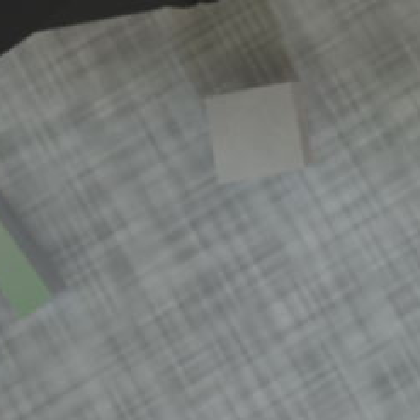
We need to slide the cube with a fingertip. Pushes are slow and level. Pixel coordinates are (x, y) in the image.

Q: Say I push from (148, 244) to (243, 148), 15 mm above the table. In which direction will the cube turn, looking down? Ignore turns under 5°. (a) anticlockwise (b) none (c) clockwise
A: a
